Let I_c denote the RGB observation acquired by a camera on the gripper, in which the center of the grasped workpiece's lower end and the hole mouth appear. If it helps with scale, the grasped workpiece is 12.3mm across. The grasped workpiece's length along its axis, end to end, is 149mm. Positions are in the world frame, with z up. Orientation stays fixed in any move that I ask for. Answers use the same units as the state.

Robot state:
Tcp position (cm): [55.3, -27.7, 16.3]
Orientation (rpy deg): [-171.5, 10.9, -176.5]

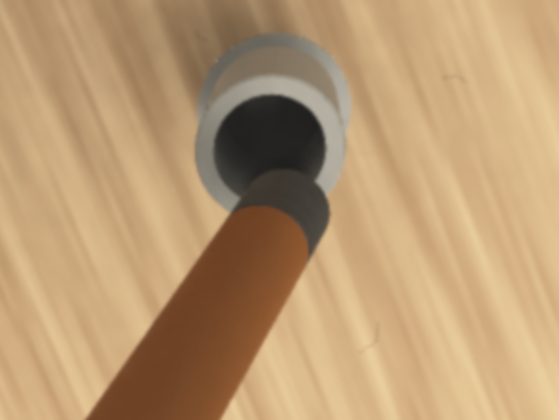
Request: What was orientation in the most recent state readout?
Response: [-171.5, 10.9, -176.5]
